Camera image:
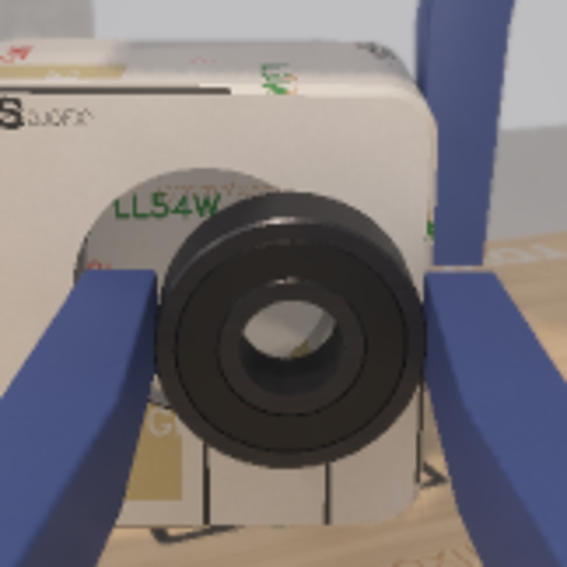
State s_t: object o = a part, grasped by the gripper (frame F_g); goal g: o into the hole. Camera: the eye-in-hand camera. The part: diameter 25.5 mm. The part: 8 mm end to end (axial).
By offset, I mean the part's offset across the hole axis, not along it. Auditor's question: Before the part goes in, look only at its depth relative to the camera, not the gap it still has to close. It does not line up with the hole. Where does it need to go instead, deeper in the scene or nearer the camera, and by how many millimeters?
Nearer the camera, 1.3 mm
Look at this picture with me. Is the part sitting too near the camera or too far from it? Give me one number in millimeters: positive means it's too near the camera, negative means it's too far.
-1.3 mm
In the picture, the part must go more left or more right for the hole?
More left
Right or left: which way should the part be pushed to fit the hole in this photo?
It should be pushed to the left.
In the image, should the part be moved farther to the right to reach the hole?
No
